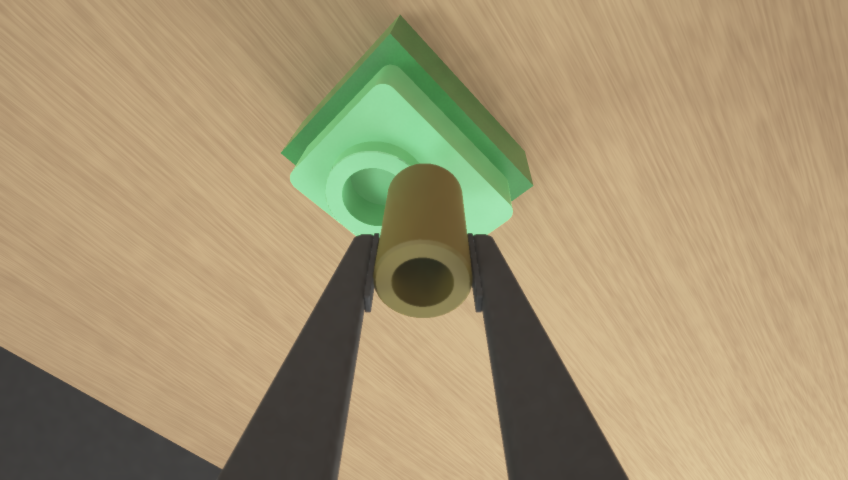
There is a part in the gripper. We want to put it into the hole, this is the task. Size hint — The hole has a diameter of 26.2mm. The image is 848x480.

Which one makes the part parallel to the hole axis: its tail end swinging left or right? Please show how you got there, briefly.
Tip at (425, 198)
30 mm back along its center line: (423, 247)
If it were straight, that would be at (418, 252)
The difference has a component of 3.7 px right
At about 3.46 px/mm, that's 3.7 / 3.46 = 1.1 mm
Its tail end leans asin(1.1 / 30) = 2° that way, so its tip points left
So: left
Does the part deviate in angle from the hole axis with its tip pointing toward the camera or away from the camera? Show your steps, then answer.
If it were straight, the part would be seen about 32° from end-on
It's seen about 28° from end-on
Its tail end leans 32 - 28 = 4° toward the camera, so its tip points away from the camera
So: away
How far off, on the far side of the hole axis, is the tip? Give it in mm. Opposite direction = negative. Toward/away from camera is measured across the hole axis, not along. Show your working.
Tip at (425, 198), hole at (375, 198)
Gap along the axis ≈ 15.9 mm
Pushed straight in, it lands at (427, 175)
Its miss has a component of 33.1 px toward the camera
Scale that way ≈ 2.28 px/mm
Offset = 33.1 / 2.28 = 14.5 mm
So: -14.5
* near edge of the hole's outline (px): (380, 168)
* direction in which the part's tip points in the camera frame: [0.01, -0.55, 0.84]
